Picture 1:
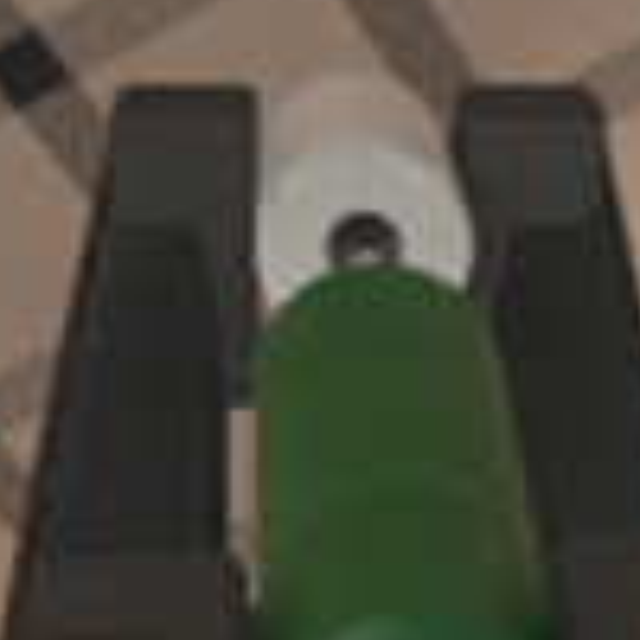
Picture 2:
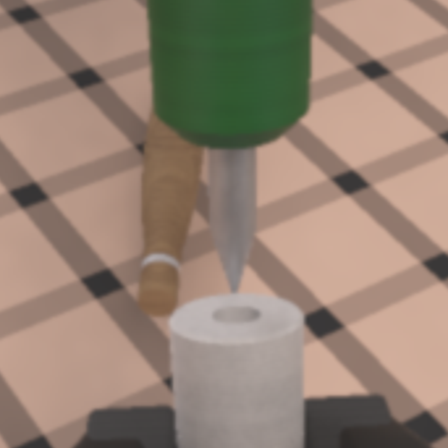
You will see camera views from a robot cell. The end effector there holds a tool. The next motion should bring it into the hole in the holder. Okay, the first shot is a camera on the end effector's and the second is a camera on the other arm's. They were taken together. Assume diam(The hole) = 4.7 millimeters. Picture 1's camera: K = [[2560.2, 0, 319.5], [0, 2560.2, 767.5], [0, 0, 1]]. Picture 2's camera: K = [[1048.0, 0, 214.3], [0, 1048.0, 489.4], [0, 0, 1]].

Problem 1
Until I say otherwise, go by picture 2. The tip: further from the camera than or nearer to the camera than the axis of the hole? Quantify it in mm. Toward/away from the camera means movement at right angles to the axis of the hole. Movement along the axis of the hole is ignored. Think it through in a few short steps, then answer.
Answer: Picture 2: tip at (234, 291), hole at (236, 314)
Picture 1: tip at (363, 253), hole at (363, 249)
Let g be the gap along the axis, d the offset away from picture 2's camera, and s the offset to the right in picture 2
s ≈ -0.1 mm
In picture 2 it looks 2.1 mm out along the axis: 0.94 g + 0.35 d = 2.1
In picture 1 it looks 0.2 mm out along the axis: 0.23 g - 0.96 d + 0.18 s = 0.2
Solving: g = 2.1 mm, d = 0.3 mm
Final answer: 0.3 mm further
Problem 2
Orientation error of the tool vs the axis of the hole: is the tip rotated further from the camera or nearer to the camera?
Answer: Further
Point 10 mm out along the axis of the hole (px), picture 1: (369, 290)
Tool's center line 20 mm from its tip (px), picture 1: (378, 400)
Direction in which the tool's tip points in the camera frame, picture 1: [-0.02, -0.55, 0.83]
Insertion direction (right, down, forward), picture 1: [-0.01, -0.41, 0.91]
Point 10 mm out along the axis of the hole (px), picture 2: (232, 208)
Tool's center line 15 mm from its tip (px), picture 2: (231, 132)
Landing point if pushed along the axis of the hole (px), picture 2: (235, 313)
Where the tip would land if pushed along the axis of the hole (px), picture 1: (362, 245)
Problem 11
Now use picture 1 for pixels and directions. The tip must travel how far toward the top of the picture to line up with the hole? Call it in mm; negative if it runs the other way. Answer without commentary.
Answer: -0.3
